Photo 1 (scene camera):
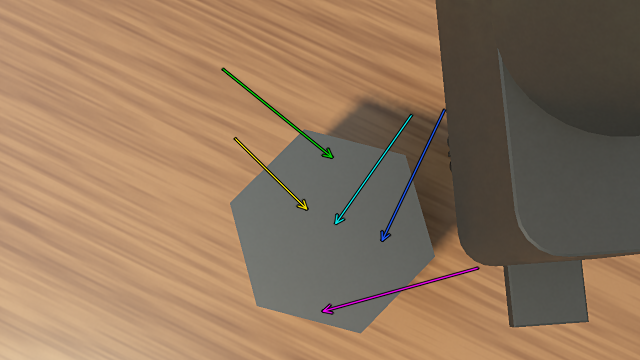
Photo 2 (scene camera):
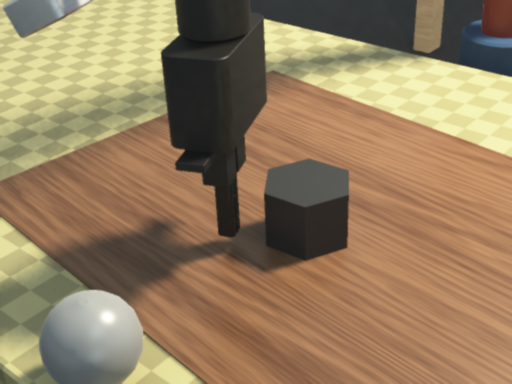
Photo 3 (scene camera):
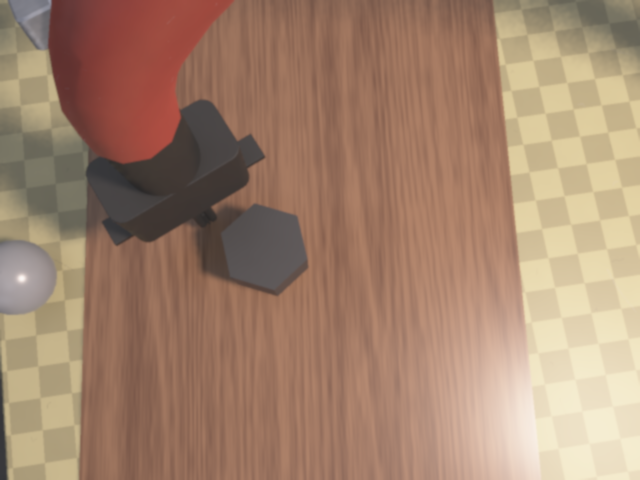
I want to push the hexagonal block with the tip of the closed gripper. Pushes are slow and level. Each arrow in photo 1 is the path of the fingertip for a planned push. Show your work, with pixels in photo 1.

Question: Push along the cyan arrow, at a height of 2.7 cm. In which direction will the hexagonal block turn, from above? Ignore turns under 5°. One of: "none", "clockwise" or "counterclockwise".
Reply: Center of mass: (331, 234)
Path: (411, 115) to (335, 223)
Looking along the push, its line passes 0.1 cm right of the center of mass.
That leaves almost no lever to turn it.
Answer: none
